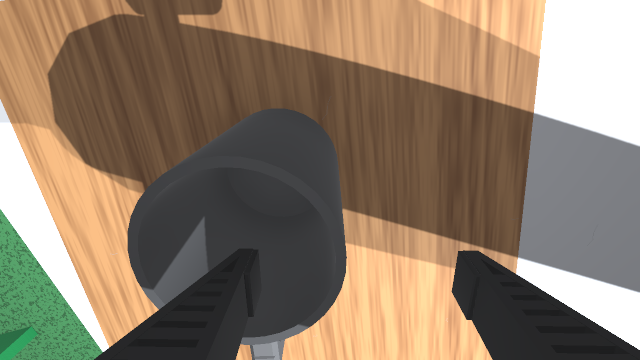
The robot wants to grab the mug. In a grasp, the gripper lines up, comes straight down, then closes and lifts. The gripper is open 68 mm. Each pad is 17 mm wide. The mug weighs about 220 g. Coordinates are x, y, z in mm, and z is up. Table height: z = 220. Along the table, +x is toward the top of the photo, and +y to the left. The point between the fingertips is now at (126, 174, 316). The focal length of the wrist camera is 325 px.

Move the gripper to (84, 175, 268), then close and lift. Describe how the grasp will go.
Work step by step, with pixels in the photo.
Open fingertips: (280, 281) and (408, 282)
Their height above the table: 48 mm
Way in: a finger hits the mug at (266, 358).
Answer: A finger hits the mug on the way in.
